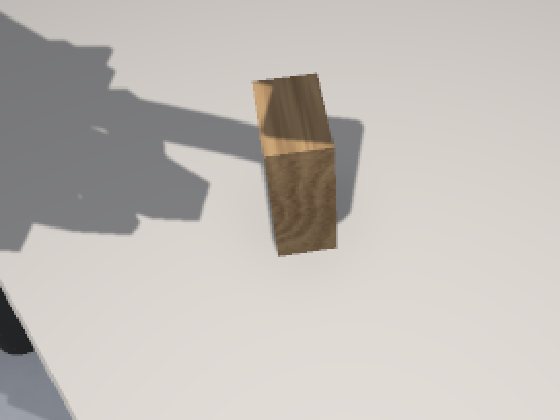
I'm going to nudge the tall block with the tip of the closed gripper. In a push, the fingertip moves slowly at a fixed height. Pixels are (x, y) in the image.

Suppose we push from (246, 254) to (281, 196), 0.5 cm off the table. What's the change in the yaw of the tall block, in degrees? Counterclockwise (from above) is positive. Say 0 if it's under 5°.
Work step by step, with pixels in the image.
In the image, it goes mostly up.
The center of mass is at (296, 169). Projected to the push's height, it's at (300, 211).
The push's line passes left of the center of mass.
Pushing up, left of the center of mass, turns it clockwise.
Answer: -17
